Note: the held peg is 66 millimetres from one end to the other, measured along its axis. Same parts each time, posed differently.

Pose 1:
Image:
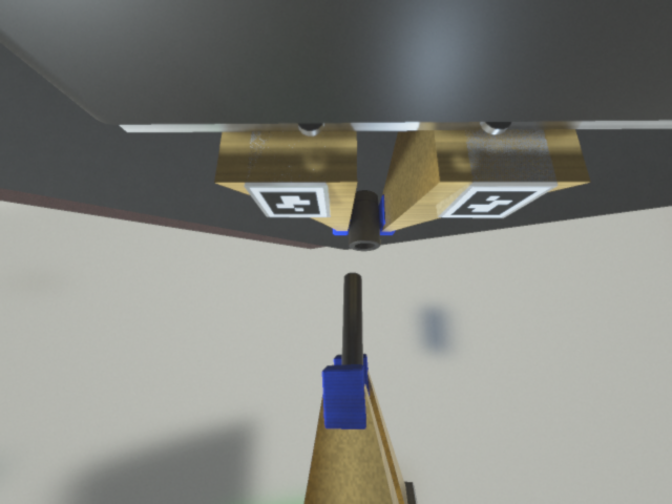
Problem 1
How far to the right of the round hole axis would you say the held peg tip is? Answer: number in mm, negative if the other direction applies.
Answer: -6
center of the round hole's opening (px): (364, 246)
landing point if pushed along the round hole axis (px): (352, 250)

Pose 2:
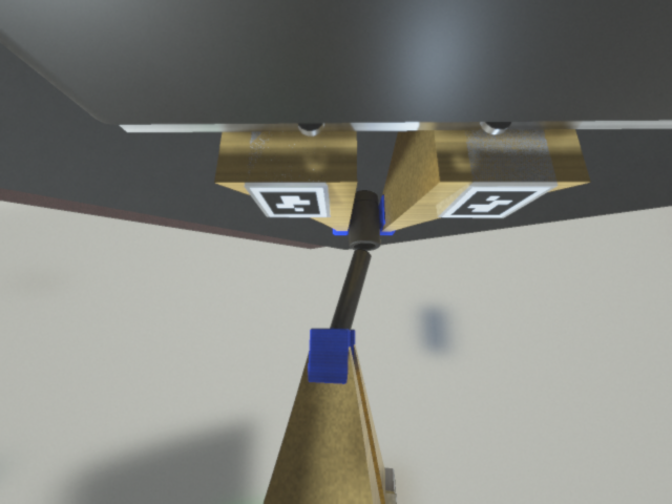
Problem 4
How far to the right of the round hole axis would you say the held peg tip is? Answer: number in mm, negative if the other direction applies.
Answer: -1
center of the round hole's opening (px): (364, 246)
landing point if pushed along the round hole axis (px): (363, 247)

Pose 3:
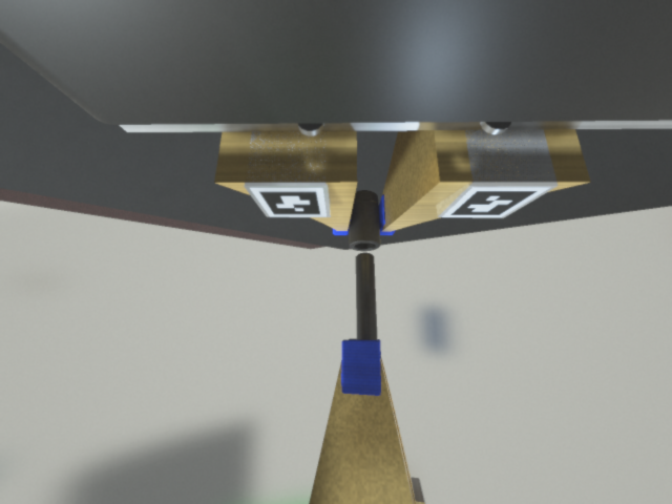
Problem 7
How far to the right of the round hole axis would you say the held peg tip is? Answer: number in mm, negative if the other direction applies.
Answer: 0
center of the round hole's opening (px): (364, 246)
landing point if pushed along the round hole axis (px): (364, 246)

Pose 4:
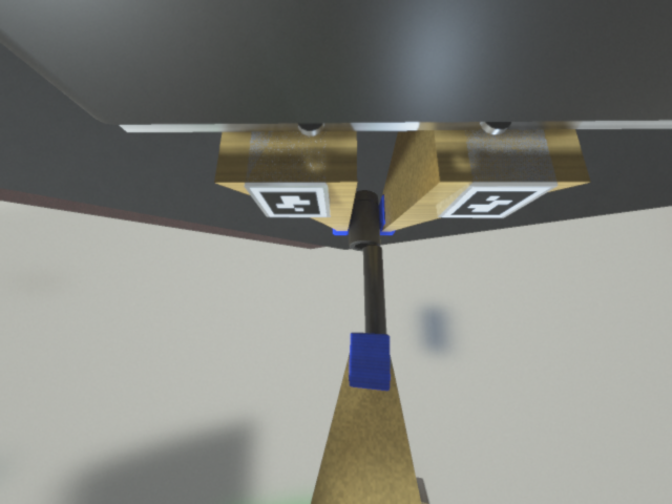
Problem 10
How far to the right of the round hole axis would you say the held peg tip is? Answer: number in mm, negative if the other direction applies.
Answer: 3
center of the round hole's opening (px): (364, 246)
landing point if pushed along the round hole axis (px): (372, 243)

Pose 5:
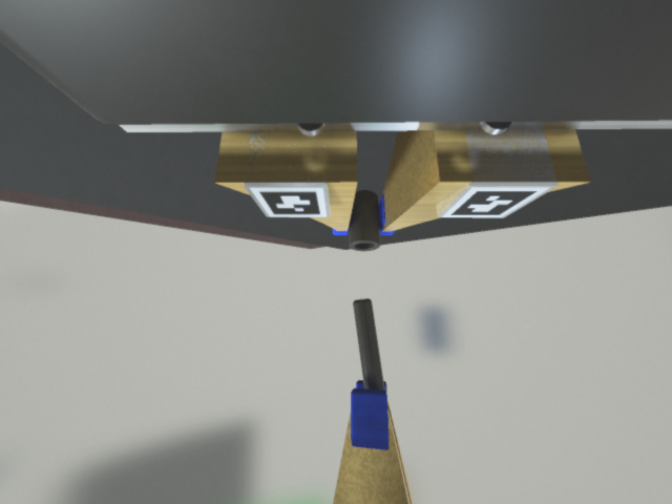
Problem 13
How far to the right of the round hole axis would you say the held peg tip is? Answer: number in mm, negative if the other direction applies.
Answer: -2
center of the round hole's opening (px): (364, 246)
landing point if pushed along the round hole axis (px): (360, 249)

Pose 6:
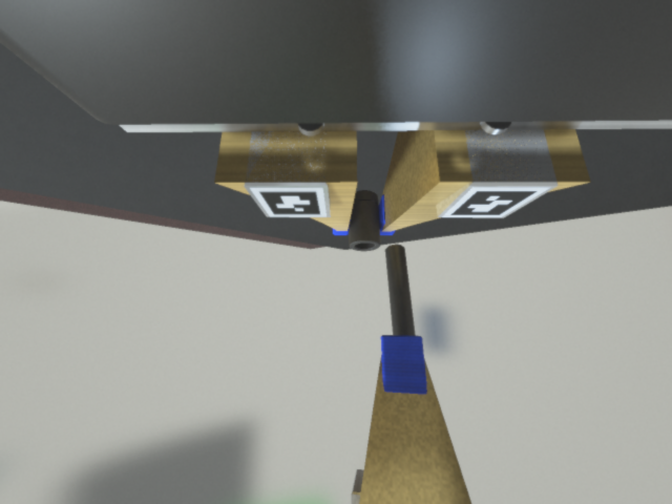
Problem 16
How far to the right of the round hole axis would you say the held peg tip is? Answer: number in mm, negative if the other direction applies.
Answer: 13
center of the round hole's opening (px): (364, 246)
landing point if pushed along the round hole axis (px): (394, 242)

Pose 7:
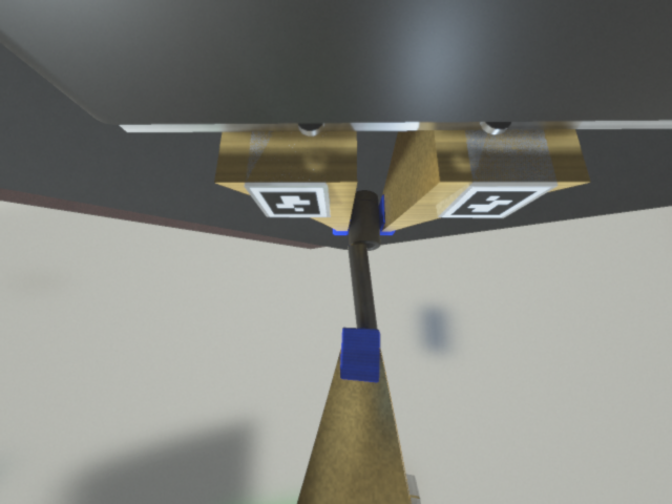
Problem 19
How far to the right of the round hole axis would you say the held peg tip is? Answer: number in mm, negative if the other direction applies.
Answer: -3
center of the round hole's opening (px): (364, 246)
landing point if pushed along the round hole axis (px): (356, 242)

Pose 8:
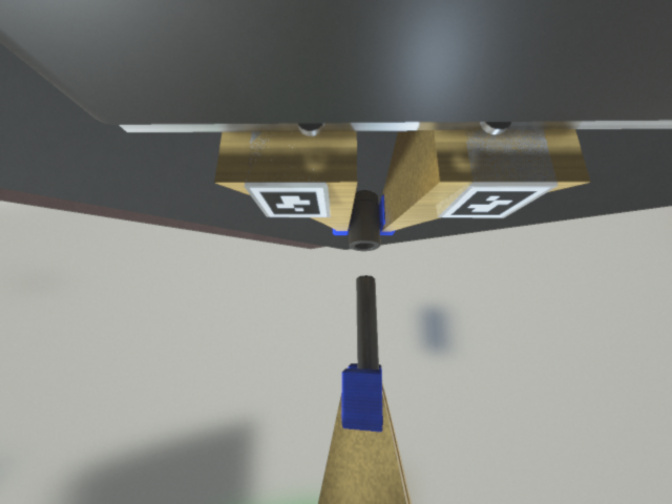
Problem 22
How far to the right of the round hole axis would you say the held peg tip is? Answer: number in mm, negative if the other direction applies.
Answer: 0
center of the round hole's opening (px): (364, 246)
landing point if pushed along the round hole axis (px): (364, 246)
